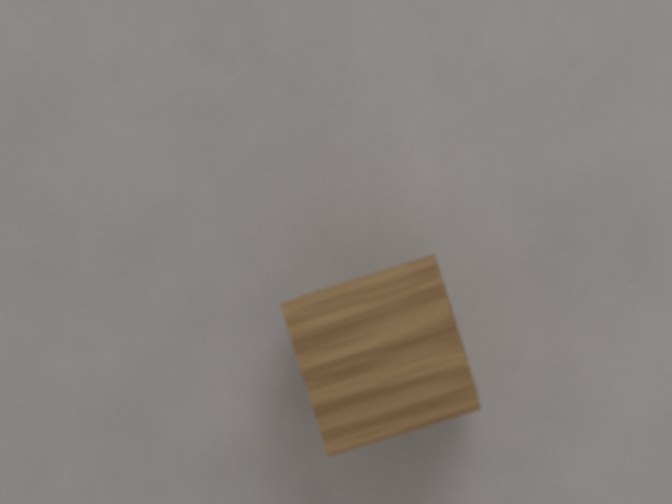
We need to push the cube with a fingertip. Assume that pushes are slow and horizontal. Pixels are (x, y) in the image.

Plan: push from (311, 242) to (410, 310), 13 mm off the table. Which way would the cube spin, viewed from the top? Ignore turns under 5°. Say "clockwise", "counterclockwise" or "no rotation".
clockwise
